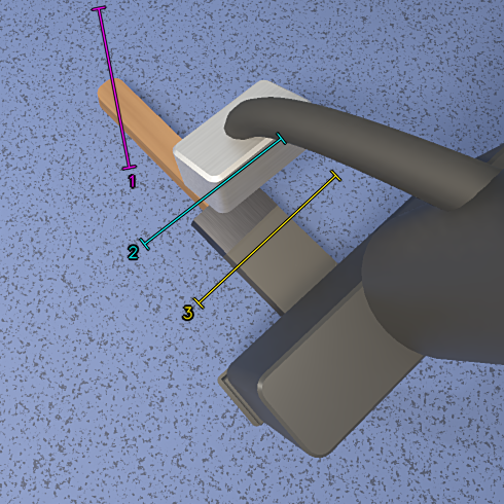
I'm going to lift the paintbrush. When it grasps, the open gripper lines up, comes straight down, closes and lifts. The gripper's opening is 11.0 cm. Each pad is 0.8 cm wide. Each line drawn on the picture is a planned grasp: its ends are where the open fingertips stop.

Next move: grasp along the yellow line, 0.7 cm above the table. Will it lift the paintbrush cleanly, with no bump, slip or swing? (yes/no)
yes
